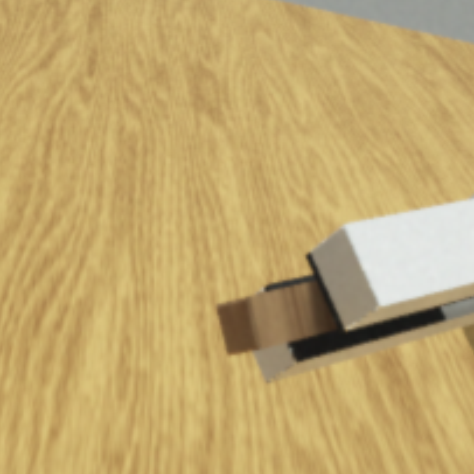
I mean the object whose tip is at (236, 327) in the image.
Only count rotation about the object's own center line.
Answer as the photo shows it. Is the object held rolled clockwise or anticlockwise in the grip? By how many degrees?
16° clockwise
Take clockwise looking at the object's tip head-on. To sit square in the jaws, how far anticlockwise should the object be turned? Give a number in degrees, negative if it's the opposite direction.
+16
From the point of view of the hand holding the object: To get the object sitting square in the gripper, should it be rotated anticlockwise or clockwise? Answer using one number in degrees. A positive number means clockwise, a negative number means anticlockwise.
+16
